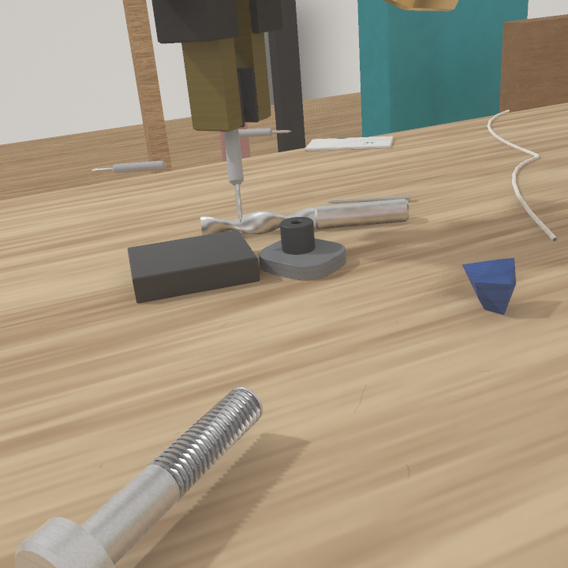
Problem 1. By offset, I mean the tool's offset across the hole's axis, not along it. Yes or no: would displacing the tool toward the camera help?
Yes
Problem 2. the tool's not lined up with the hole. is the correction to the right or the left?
to the right
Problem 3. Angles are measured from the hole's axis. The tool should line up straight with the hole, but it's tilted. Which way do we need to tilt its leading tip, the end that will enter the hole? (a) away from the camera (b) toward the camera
a
